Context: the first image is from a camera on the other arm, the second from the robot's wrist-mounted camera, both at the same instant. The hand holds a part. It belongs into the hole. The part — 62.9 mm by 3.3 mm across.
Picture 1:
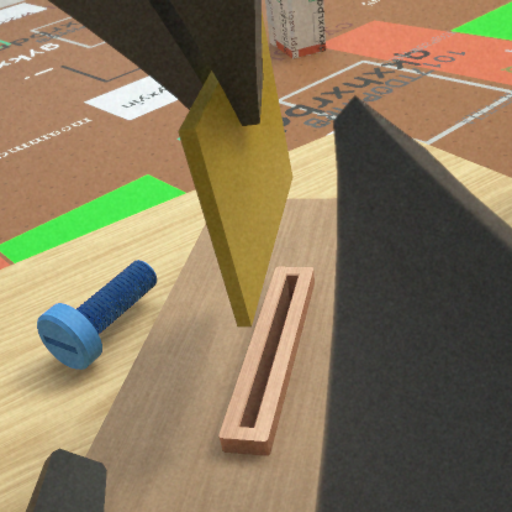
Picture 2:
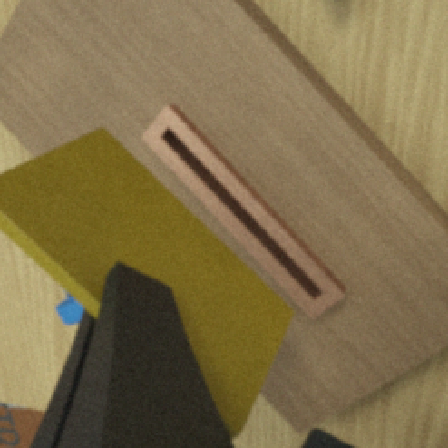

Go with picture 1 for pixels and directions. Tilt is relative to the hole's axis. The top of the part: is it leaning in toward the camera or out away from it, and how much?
In toward the camera, 2.0 degrees
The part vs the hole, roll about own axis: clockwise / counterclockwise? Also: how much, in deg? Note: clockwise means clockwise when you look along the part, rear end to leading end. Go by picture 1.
1.4 degrees counterclockwise
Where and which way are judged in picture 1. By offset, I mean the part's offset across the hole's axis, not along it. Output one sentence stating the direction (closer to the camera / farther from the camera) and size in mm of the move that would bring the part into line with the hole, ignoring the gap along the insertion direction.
Move it 5 mm closer to the camera.
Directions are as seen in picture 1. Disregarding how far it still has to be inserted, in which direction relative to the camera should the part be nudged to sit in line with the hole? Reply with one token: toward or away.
toward
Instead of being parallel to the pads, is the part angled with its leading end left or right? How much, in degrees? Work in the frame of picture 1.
0.0 degrees
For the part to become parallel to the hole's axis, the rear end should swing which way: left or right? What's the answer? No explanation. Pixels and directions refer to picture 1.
right
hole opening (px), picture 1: [272, 341]
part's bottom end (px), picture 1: [268, 243]
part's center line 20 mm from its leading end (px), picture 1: [252, 171]
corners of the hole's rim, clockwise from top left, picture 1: [286, 274], [298, 274], [253, 426], [239, 425]
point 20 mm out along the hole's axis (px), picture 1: [263, 280]
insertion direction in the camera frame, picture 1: [0.13, 0.74, 0.66]
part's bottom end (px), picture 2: [197, 224]
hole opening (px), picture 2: [242, 215]
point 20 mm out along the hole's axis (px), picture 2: [220, 236]
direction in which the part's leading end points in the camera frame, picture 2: [0.37, -0.49, 0.79]
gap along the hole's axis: 27 mm
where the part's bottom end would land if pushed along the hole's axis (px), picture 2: [230, 198]
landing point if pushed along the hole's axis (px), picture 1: [280, 328]
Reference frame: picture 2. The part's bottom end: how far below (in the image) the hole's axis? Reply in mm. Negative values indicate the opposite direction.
-5
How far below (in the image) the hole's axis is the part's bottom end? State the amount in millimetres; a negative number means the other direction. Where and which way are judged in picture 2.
-5
